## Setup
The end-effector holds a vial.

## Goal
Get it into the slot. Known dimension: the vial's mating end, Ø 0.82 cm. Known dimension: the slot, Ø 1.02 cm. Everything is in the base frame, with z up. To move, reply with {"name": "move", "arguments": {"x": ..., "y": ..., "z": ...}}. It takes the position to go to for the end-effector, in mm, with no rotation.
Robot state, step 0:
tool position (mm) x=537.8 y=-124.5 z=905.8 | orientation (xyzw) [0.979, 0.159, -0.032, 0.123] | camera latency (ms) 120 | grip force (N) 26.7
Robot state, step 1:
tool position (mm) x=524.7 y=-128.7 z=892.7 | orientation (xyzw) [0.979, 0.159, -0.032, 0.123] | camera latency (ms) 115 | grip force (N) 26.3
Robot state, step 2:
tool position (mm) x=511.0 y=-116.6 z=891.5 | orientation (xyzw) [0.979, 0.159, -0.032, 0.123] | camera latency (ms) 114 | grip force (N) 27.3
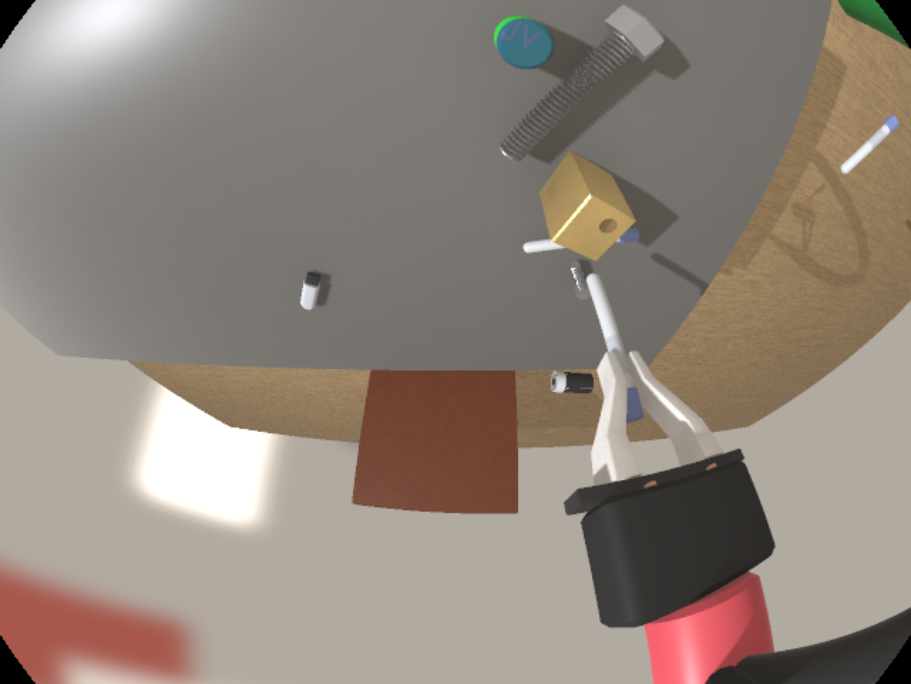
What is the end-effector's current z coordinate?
891.5 mm
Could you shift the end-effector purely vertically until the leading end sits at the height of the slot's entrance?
{"name": "move", "arguments": {"x": 511.0, "y": -116.6, "z": 883.9}}
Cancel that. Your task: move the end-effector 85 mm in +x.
{"name": "move", "arguments": {"x": 596.0, "y": -116.6, "z": 891.5}}
